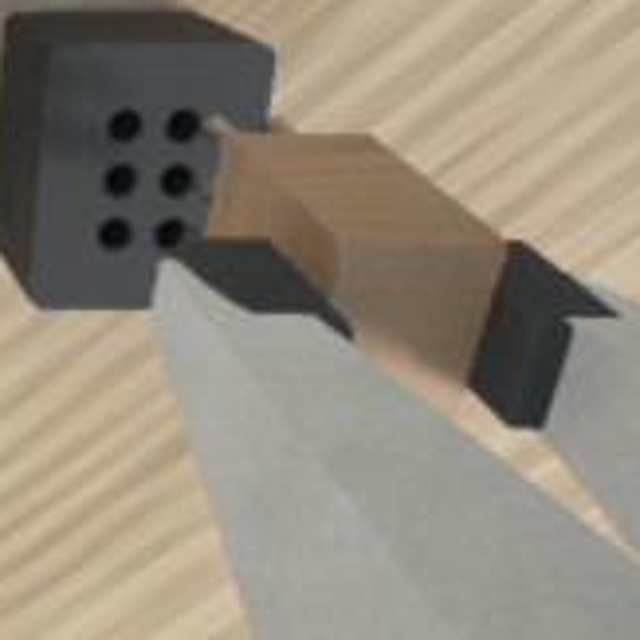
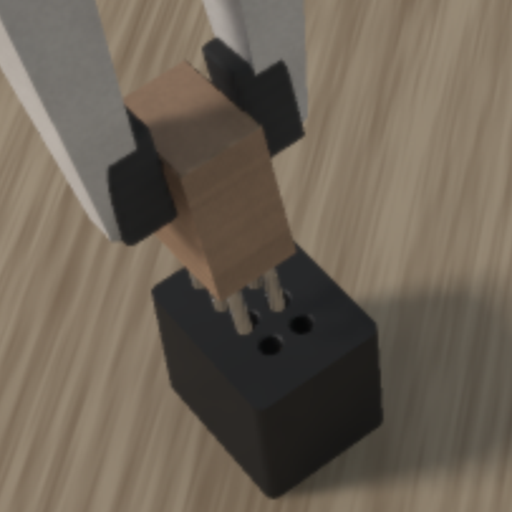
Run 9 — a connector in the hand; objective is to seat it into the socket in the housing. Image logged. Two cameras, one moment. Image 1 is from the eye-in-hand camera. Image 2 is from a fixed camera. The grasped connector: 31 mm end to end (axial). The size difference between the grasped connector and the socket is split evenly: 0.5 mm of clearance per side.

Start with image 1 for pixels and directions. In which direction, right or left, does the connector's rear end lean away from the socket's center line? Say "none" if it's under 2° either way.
right
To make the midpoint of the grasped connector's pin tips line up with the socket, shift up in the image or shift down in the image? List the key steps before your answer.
Tip at (231, 183), socket at (148, 181)
Gap along the axis ≈ 9.0 mm
Pushed straight in, it lands at (199, 159)
Its miss has a component of 22.0 px up in the image
Scale that way ≈ 10.81 px/mm
Offset = 22.0 / 10.81 = 2.0 mm
Final answer: down
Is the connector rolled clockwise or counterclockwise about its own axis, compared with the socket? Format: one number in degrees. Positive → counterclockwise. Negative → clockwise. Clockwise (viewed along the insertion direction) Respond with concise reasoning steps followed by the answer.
Across its tip, its midline runs from (219, 245) to (244, 119)
Matched to the socket, that would run from (220, 245) to (243, 119)
So it's rolled about 1° clockwise
Final answer: -1
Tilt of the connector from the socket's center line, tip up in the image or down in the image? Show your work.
Tip at (231, 183)
30 mm back along its center line: (387, 343)
If it were straight, that would be at (375, 291)
The difference has a component of 53.9 px down in the image
At about 14.13 px/mm, that's 53.9 / 14.13 = 3.8 mm
Its rear end leans asin(3.8 / 30) = 7° that way, so its tip points up in the image
Final answer: up
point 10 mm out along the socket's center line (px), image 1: (181, 209)
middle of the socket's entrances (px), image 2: (263, 309)
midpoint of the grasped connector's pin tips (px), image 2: (238, 294)
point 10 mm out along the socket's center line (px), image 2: (256, 262)
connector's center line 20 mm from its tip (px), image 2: (204, 184)
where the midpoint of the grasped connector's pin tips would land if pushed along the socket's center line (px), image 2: (245, 336)
